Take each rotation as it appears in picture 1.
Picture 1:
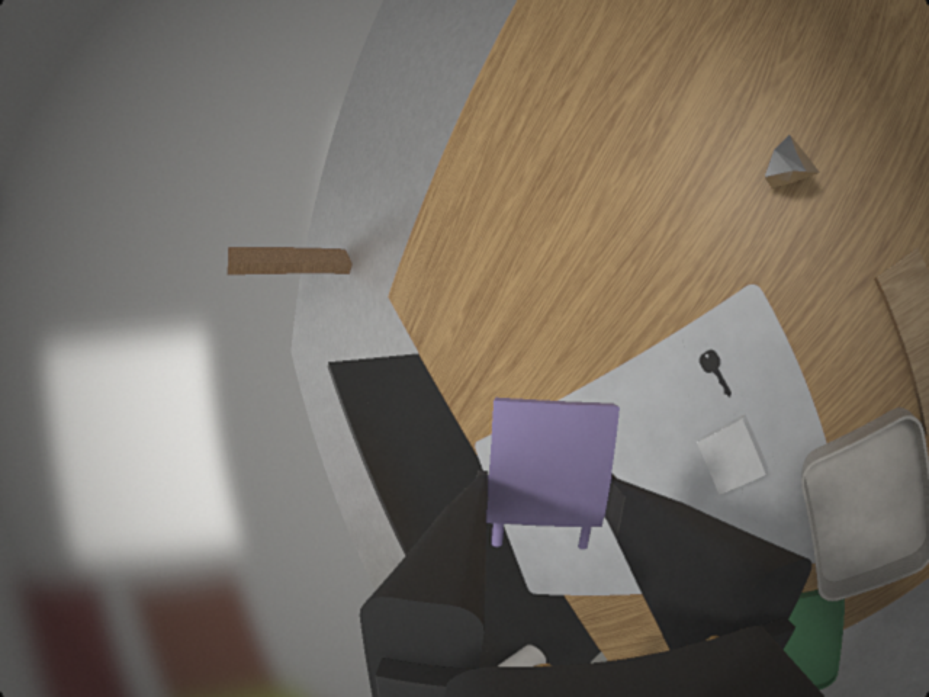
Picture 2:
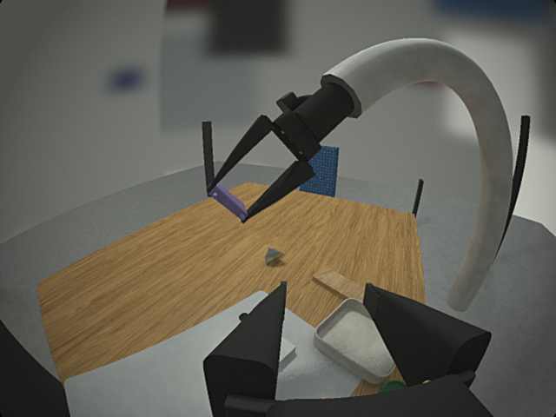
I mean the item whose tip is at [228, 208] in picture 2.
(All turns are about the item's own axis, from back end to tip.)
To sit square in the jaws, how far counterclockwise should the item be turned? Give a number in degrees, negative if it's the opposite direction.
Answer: 4

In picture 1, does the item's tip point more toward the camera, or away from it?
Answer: Away
